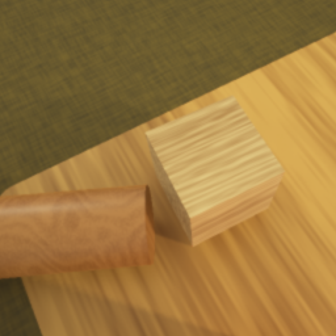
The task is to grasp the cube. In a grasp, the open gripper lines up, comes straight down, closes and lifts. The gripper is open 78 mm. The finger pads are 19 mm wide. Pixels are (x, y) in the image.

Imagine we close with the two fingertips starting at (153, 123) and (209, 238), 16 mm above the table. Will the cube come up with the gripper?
Yes.
